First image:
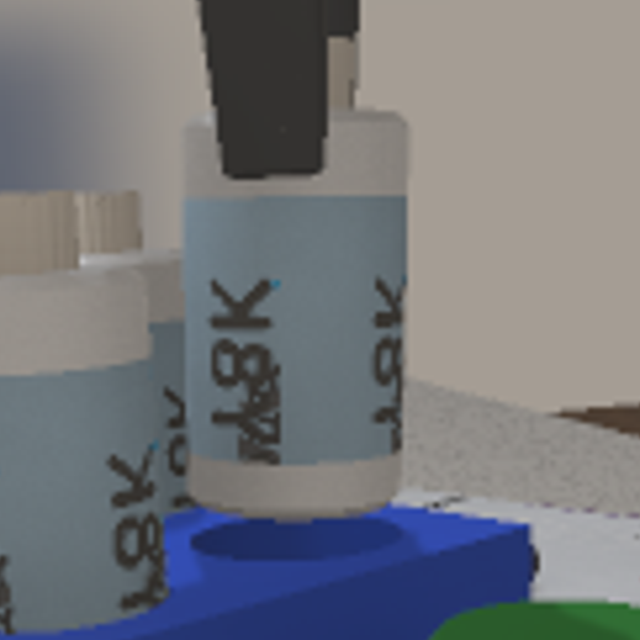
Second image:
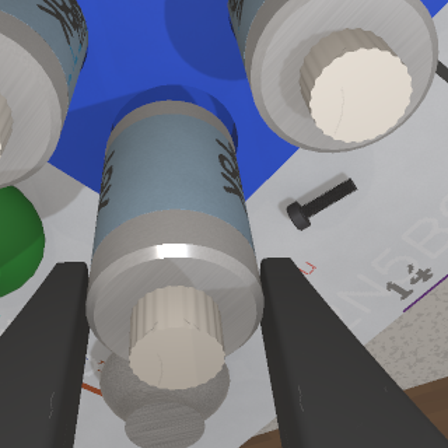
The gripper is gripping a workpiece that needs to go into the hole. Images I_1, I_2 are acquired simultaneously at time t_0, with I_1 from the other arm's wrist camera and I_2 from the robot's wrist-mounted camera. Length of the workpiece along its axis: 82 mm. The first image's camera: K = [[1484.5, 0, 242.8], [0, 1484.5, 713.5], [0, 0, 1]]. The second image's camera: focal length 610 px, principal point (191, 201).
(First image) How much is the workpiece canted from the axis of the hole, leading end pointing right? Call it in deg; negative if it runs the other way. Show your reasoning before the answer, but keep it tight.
Leading end at (294, 500)
50 mm back along its center line: (294, 232)
If it were straight, that would be at (282, 233)
The difference has a component of 11.9 px right
At about 5.41 px/mm, that's 11.9 / 5.41 = 2.2 mm
Its rear end leans asin(2.2 / 50) = 3° that way, so its leading end points left
Final answer: -3
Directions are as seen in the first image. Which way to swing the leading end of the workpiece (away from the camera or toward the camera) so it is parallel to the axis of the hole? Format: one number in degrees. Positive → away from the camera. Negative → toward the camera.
0
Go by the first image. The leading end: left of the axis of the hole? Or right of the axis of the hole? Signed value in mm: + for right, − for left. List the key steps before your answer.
Leading end at (294, 500), hole at (296, 536)
Gap along the axis ≈ 7.4 mm
Pushed straight in, it lands at (295, 537)
Its miss has a component of 1.3 px left
Scale that way ≈ 5.05 px/mm
Offset = 1.3 / 5.05 = 0.3 mm
Final answer: -0.3
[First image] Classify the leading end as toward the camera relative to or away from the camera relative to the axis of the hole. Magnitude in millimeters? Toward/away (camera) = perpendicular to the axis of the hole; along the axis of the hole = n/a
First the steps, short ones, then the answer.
The first image: leading end at (294, 500), hole at (296, 536)
The second image: leading end at (170, 155), hole at (174, 144)
Let g be the gap along the axis, d the offset away from the first image's camera, and s the offset to the right in the first image
s ≈ -0.3 mm
In the first image it looks 6.9 mm out along the axis: 0.98 g + 0.22 d = 6.9
In the second image it looks -1.3 mm across the axis (right is positive): 0.99 d + 0.13 s = -1.3
Solving: g = 7.3 mm, d = -1.3 mm
Final answer: toward, 1.3 mm
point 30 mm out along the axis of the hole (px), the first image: (290, 382)
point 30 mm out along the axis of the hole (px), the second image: (175, 193)
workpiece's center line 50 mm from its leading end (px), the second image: (173, 259)
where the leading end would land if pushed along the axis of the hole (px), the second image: (170, 144)
